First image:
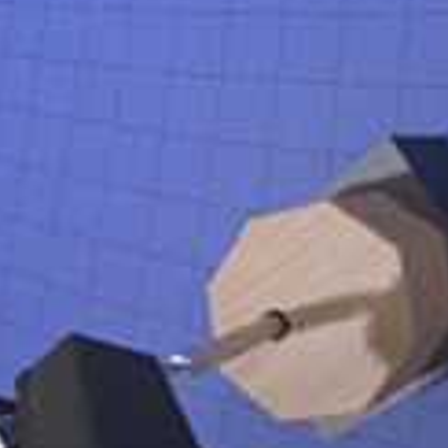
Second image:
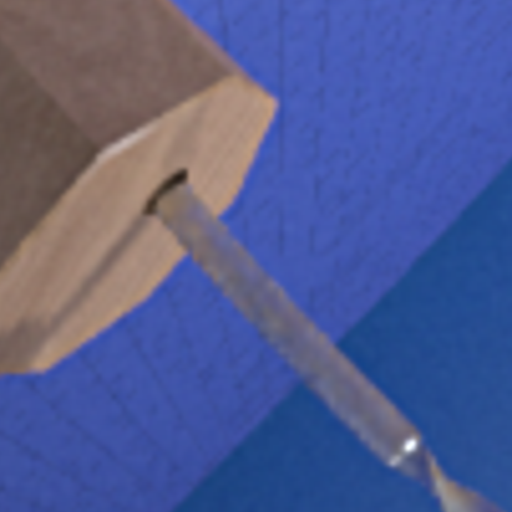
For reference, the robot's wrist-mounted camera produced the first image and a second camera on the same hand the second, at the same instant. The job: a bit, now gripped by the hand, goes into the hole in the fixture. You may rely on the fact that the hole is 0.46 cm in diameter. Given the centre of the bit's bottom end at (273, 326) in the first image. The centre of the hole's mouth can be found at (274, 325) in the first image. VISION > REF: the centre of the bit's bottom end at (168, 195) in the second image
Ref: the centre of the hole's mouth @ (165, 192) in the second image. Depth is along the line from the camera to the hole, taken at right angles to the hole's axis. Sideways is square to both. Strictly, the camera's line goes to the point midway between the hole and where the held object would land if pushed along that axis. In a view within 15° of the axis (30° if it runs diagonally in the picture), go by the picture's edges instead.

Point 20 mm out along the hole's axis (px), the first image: (188, 351)
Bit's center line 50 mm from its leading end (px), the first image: (26, 426)
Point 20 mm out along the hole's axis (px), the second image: (372, 387)
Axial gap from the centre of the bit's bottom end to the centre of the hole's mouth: 0.3 mm
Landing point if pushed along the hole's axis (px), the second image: (165, 192)
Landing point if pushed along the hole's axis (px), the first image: (274, 325)
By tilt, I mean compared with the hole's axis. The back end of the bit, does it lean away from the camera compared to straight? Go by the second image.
No
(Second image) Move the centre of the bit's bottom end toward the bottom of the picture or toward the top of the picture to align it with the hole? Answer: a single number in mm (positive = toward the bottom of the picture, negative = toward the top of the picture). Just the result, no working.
0.0
